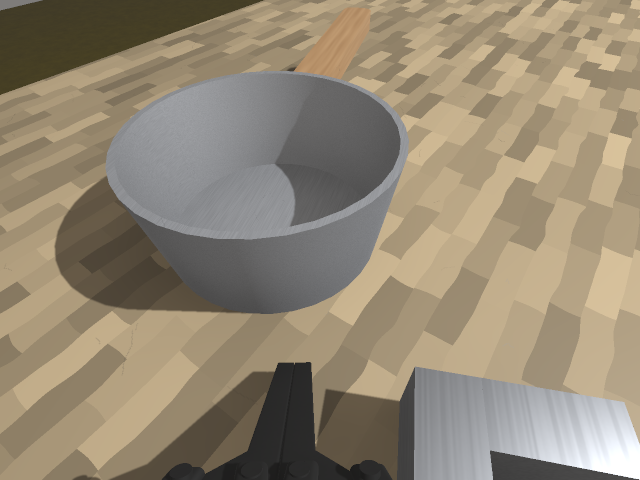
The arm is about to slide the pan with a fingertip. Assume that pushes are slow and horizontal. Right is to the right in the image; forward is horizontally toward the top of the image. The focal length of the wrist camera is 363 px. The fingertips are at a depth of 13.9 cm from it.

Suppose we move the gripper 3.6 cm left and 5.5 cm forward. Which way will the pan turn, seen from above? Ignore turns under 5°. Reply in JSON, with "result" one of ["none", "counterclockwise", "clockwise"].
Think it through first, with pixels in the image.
The push goes from [294, 384] to [226, 269].
In the image, it goes mostly up.
The center of mass is at [277, 182]. Projected to the push's height, it's at [280, 205].
The push's line passes left of the center of mass.
Pushing up, left of the center of mass, turns it clockwise.
Answer: {"result": "clockwise"}

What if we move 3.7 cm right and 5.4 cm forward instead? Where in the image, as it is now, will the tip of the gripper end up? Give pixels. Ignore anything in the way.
[375, 270]

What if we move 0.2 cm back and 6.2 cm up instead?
[279, 297]

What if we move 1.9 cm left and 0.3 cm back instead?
[244, 391]
